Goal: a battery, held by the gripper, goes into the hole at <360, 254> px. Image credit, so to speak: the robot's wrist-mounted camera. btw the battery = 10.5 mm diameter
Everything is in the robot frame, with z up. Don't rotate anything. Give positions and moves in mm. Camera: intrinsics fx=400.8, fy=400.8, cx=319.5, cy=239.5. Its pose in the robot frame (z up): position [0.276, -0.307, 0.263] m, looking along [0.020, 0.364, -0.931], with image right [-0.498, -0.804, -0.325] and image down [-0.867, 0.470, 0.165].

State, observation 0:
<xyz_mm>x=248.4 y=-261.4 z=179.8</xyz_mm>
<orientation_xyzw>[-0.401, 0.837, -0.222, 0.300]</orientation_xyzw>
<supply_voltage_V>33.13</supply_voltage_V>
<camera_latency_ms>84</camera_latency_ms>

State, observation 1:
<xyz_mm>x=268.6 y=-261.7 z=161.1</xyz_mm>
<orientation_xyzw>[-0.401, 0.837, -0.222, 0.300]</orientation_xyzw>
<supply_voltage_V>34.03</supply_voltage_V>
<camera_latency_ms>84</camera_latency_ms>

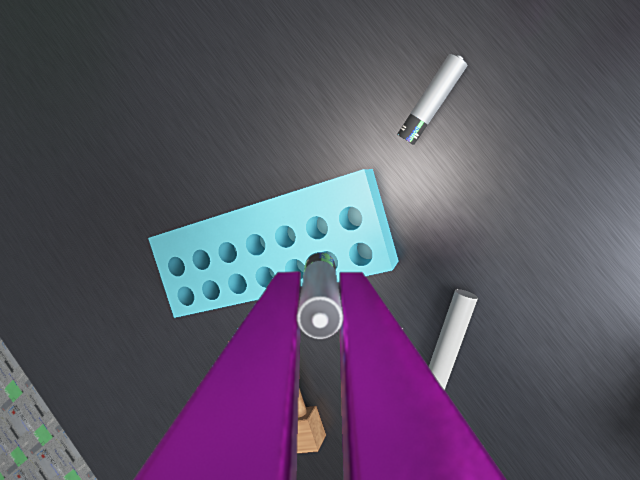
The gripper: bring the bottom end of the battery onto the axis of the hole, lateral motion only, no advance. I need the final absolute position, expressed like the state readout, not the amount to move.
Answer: x=260.9 y=-253.5 z=161.1
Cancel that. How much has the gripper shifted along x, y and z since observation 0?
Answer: x=20.2 y=-0.3 z=-18.7
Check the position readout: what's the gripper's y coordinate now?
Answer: -261.7
